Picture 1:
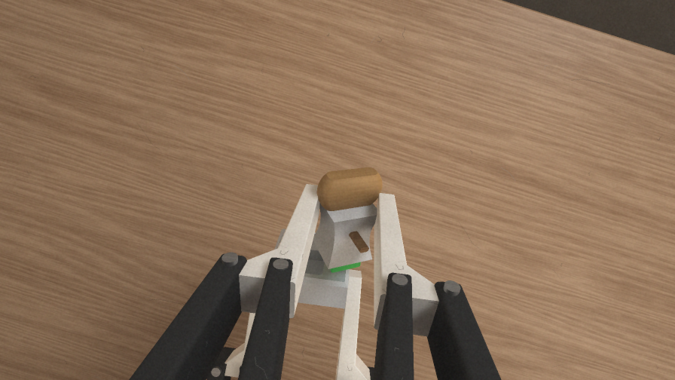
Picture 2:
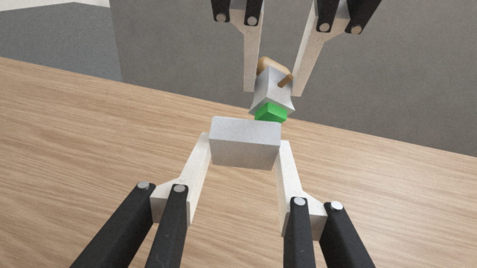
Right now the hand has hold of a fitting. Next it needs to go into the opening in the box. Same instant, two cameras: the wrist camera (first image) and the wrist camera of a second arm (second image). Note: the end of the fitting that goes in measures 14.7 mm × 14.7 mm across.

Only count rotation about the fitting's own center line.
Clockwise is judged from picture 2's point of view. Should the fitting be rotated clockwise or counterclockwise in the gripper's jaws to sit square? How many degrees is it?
Counterclockwise, 28.0°
